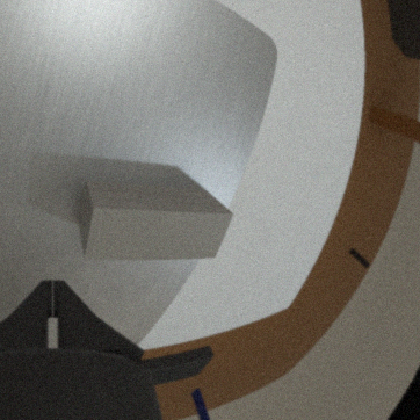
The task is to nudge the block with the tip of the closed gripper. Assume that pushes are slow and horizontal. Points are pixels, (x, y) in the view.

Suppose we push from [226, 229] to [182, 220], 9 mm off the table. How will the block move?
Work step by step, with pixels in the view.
In the view, it goes mostly left.
The center of mass is at [155, 221]. Projected to the push's height, it's at [149, 212].
The push's line passes through the center of mass.
Pushing left, through the center of mass, slides it with almost no turn.
Answer: It slides along with almost no turn.
